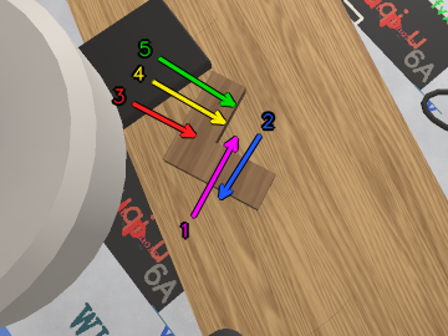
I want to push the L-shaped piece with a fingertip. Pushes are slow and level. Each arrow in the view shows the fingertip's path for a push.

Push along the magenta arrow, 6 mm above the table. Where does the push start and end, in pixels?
From [193, 215] to [235, 138]

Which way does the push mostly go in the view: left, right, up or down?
up

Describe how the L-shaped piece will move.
It slides, and turns counterclockwise by about 20° (seen from above).
